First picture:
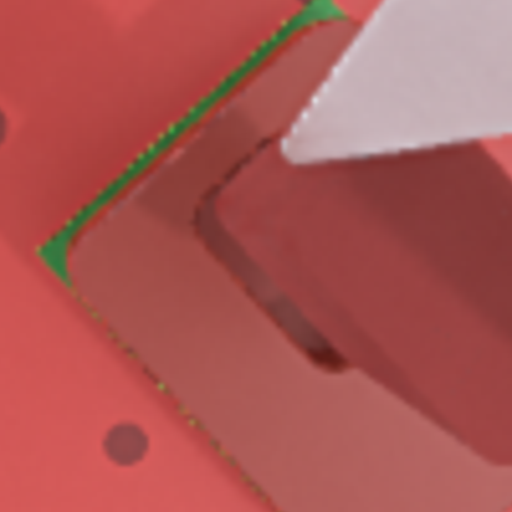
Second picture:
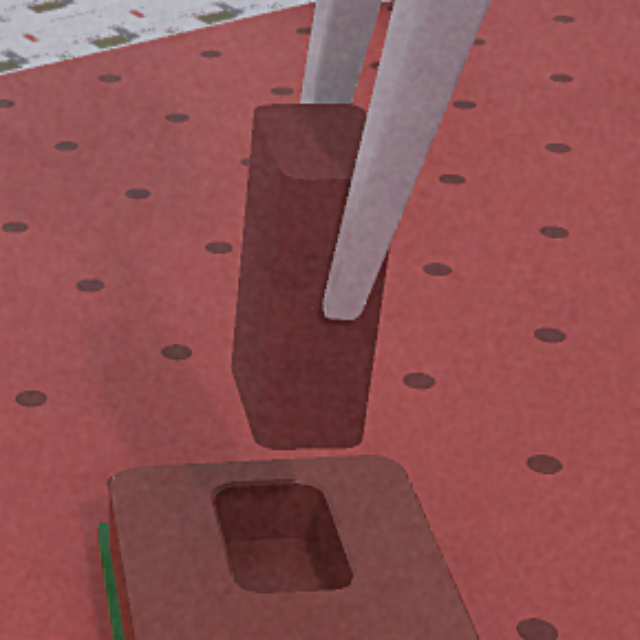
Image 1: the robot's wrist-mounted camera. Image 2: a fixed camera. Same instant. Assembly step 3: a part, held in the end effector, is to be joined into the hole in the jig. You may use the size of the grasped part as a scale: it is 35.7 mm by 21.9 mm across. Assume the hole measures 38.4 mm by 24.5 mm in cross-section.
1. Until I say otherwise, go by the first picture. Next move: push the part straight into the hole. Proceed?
Not yet. Shift the part 2.0 mm to the right and 5.0 mm toward the bottom of the picture. Then slide it straight in.
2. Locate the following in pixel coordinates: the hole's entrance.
[313, 252]
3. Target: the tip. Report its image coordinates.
[339, 243]
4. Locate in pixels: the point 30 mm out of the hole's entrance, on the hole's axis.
[351, 276]
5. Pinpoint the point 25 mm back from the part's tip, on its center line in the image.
[384, 259]
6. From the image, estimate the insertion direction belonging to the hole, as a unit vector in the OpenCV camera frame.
[-0.01, -0.12, 0.99]
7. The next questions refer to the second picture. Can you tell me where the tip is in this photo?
[294, 401]
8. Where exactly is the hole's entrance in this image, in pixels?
[281, 533]
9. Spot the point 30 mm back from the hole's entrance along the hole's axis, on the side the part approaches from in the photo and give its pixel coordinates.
[289, 415]
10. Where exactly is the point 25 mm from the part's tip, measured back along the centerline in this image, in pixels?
[306, 295]
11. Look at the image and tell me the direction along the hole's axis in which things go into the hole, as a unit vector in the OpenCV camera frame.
[0.04, 0.85, 0.53]
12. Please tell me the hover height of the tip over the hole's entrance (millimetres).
30.0
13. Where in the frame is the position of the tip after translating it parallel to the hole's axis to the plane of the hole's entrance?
[286, 518]
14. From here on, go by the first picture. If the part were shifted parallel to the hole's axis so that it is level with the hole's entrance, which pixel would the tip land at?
[302, 223]
